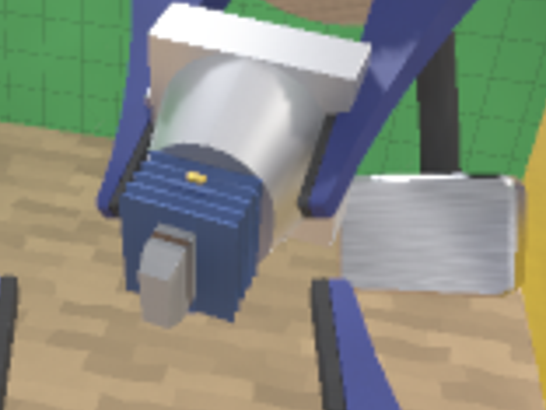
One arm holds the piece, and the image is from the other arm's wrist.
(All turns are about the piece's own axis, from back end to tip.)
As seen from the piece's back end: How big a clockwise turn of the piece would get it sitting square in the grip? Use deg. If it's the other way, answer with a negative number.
+20
